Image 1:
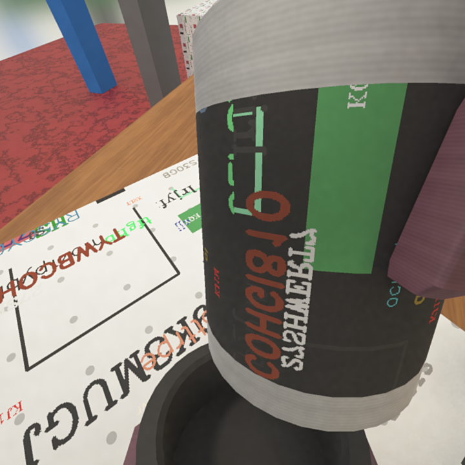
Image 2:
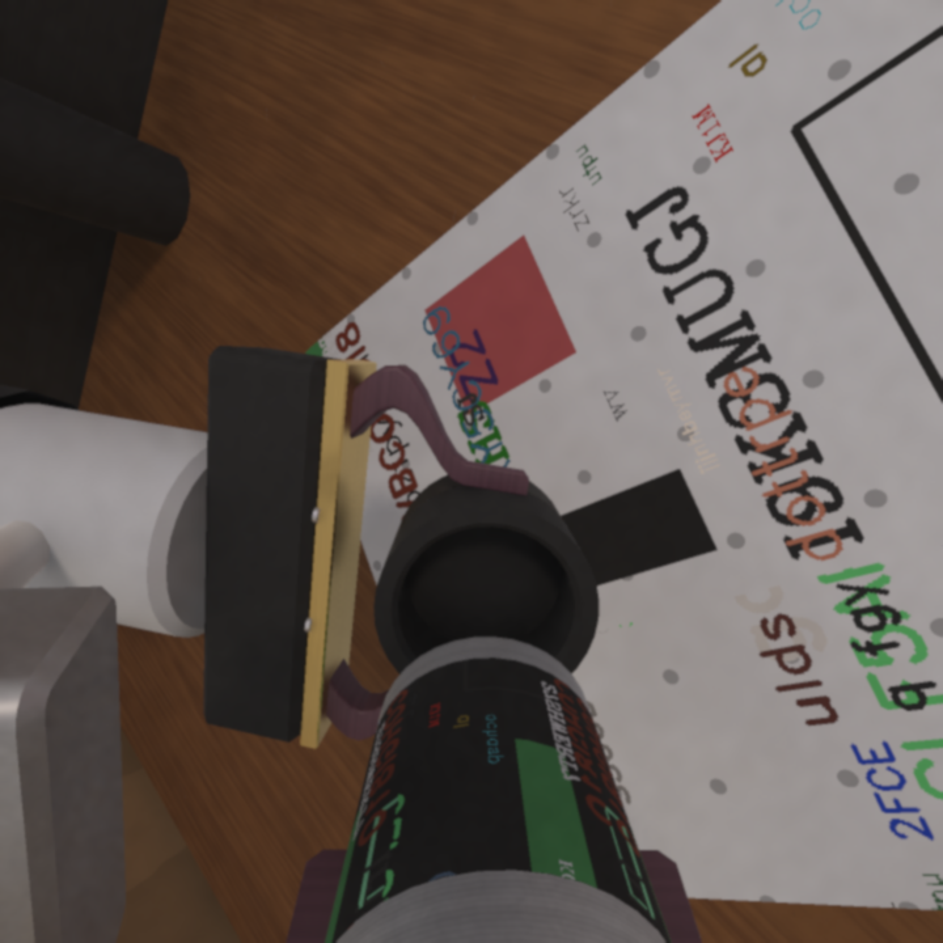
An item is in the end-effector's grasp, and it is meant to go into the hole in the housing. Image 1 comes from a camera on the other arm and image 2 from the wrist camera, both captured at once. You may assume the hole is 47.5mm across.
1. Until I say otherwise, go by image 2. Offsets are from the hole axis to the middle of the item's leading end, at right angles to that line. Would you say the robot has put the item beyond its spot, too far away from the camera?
Yes

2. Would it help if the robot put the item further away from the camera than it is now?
No

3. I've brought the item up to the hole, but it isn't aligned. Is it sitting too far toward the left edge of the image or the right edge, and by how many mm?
The left edge, 2 mm
